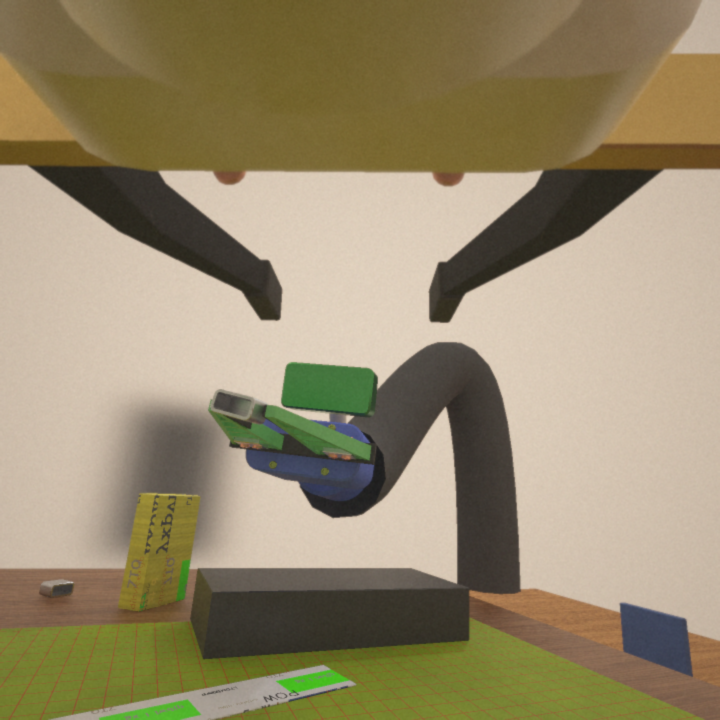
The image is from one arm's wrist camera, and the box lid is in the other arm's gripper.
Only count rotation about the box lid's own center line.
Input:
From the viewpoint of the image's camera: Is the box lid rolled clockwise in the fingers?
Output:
yes
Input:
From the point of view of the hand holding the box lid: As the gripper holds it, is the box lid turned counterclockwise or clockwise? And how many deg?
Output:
counterclockwise, 9 deg
